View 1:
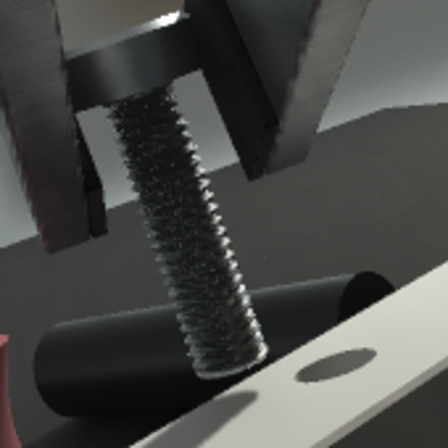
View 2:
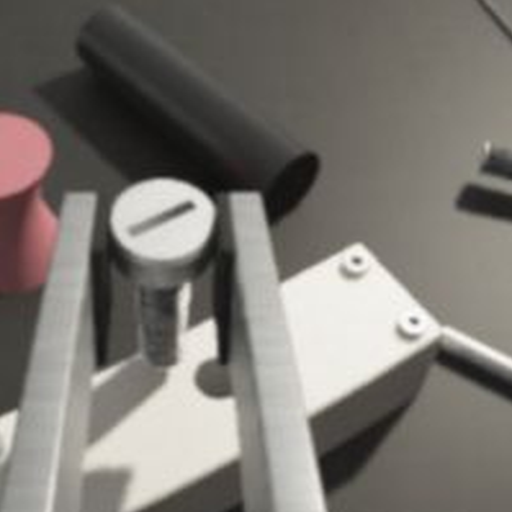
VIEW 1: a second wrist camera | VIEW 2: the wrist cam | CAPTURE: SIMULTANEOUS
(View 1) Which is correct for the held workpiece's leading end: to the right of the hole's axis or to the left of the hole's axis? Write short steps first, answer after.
Tip at (232, 363), hole at (335, 365)
Gap along the axis ≈ 3.7 mm
Pushed straight in, it lands at (241, 390)
Its miss has a component of 96.4 px to the left
Scale that way ≈ 7.9 px/mm
Offset = 96.4 / 7.9 = 12.2 mm
Final answer: Left
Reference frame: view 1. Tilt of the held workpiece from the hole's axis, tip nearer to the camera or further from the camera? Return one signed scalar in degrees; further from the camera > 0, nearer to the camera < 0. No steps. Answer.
3
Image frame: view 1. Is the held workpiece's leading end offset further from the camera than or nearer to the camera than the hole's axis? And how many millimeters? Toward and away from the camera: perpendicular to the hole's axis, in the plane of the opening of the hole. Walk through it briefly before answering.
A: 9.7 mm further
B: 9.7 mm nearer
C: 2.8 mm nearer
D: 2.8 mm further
View 1: tip at (232, 363), hole at (335, 365)
View 2: tip at (163, 350), hole at (218, 378)
Let g be the gap along the axis, d the offset away from view 1's camera, and s the offset to the right in view 1
s ≈ -12.2 mm
In view 1 it looks 4.2 mm out along the axis: 0.97 g + 0.26 d + 0.01 s = 4.2
In view 2 it looks 4.8 mm out along the axis: 0.52 g + 0.85 d - 0.04 s = 4.8
Solving: g = 3.7 mm, d = 2.8 mm
Final answer: D
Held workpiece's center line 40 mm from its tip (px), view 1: (128, 68)
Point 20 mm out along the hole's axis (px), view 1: (283, 215)
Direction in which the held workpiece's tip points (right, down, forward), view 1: [0.33, 0.94, 0.10]
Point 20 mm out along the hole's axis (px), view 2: (223, 324)
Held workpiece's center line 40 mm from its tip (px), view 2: (162, 234)
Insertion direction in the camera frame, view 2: [0.00, 0.78, 0.62]
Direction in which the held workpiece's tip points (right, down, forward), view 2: [0.01, 0.75, 0.66]
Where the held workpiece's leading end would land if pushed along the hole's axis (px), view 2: (163, 359)
